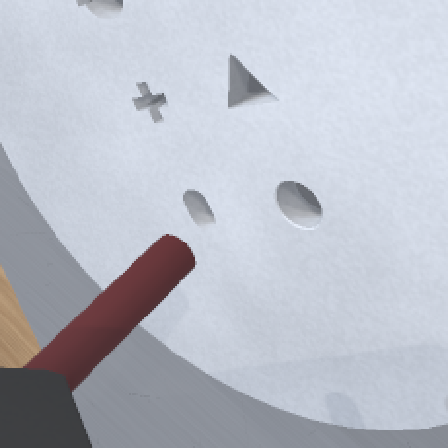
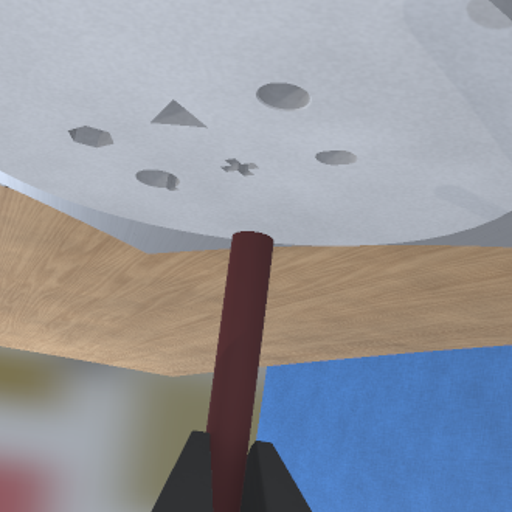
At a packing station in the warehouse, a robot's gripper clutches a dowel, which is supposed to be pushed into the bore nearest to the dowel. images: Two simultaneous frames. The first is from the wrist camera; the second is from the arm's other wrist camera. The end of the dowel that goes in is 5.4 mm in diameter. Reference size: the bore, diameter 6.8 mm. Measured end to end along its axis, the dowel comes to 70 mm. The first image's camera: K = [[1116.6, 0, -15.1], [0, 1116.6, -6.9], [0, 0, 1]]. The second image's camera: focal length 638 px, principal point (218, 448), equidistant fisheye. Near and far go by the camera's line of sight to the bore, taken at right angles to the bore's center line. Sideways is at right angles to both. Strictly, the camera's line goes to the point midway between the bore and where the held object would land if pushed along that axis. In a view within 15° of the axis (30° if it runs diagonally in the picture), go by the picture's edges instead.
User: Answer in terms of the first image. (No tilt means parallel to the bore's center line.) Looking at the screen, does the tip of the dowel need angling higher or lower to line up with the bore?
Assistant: Lower
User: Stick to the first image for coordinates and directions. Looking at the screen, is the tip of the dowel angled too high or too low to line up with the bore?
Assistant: Too high
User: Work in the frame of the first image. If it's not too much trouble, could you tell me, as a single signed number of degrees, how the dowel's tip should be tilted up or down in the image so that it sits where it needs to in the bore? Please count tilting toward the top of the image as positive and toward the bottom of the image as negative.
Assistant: -2°
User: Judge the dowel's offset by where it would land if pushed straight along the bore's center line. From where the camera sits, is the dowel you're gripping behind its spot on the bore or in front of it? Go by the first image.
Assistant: Behind
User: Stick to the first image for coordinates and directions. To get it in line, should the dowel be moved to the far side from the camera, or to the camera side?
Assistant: To the camera side, 1.7 mm.
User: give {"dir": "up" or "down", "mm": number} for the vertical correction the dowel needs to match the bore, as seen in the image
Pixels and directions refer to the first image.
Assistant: {"dir": "down", "mm": 5.6}
